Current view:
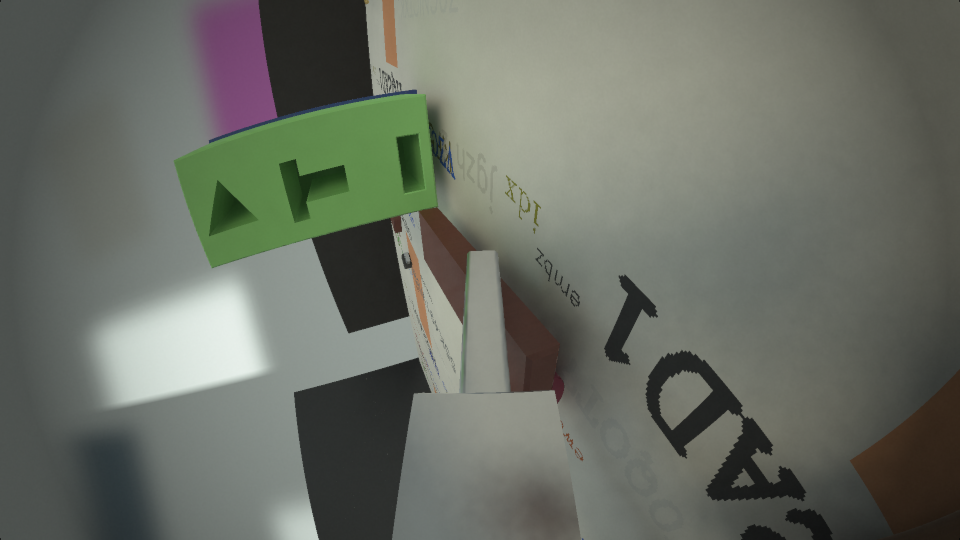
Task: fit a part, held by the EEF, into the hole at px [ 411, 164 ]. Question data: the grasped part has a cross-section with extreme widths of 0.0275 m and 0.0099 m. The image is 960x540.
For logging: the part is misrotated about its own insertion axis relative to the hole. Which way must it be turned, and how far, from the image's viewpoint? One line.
counterclockwise 2 degrees
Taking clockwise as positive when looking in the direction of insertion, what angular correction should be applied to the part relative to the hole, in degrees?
-2°
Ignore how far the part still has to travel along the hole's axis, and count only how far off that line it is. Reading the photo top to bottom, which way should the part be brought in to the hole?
Toward the top
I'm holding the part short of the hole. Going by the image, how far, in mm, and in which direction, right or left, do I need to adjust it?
6.5 mm, left
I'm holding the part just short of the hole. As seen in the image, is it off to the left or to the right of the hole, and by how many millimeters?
To the right, 6.5 mm
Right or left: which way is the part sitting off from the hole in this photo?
right
